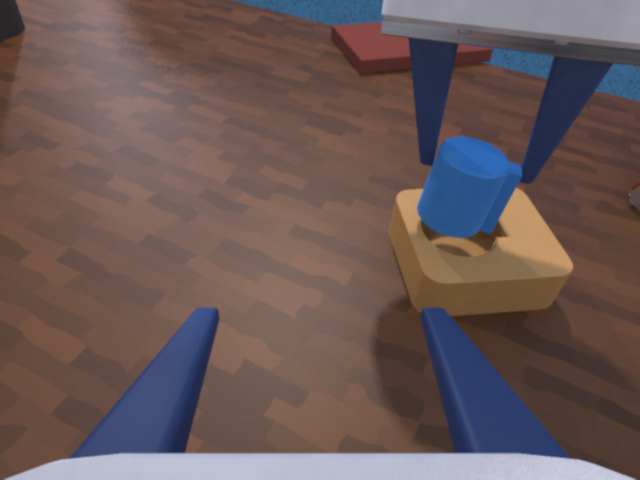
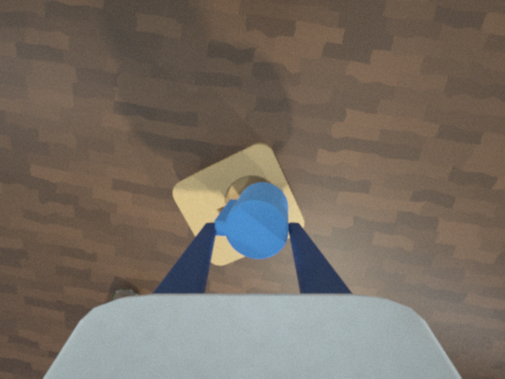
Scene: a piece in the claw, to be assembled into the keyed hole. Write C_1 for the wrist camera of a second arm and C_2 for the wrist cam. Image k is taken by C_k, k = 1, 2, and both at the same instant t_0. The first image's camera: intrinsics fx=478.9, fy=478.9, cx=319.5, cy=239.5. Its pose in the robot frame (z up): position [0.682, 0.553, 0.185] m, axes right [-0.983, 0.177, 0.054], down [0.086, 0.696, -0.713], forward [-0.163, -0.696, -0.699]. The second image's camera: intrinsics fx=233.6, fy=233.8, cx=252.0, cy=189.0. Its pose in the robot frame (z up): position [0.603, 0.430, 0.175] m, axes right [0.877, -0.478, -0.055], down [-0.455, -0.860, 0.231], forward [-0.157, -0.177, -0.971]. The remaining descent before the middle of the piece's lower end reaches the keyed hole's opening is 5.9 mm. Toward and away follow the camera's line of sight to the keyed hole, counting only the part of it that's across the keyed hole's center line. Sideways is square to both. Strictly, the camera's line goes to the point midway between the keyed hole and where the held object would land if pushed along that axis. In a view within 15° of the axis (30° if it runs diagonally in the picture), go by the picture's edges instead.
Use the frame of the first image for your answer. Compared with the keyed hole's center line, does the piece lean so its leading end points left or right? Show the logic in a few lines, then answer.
Leading end at [448, 217]
30 mm back along its center line: [470, 167]
If it were straight, that would be at [464, 167]
The difference has a component of 5.8 px right
At about 2.28 px/mm, that's 5.8 / 2.28 = 2.5 mm
Its tail end leans asin(2.5 / 30) = 5° that way, so its leading end points left
Final answer: Left
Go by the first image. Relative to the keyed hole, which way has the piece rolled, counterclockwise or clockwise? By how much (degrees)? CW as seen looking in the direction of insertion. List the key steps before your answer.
Across its leading end, its midline runs from [414, 206] to [482, 228]
Matched to the keyed hole, that would run from [414, 215] to [480, 218]
So it's rolled about 26° clockwise
Final answer: 26° clockwise
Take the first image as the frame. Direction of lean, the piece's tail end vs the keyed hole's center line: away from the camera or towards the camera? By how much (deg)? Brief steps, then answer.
Leading end at [448, 217]
30 mm back along its center line: [470, 167]
If it were straight, that would be at [464, 167]
The difference has a component of 2.2 px away from the camera
At about 1.24 px/mm, that's 2.2 / 1.24 = 1.8 mm
Its tail end leans asin(1.8 / 30) = 3° that way, so its leading end points towards the camera
Final answer: 3° away
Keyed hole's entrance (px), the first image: [459, 229]
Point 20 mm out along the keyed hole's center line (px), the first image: [470, 198]
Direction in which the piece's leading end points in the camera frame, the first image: [-0.15, 0.72, 0.68]
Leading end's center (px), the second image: [263, 206]
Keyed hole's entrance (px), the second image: [252, 203]
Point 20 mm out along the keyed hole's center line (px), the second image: [250, 213]
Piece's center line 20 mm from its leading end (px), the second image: [259, 218]
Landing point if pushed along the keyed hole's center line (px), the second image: [263, 203]
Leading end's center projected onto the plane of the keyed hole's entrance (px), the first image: [445, 225]
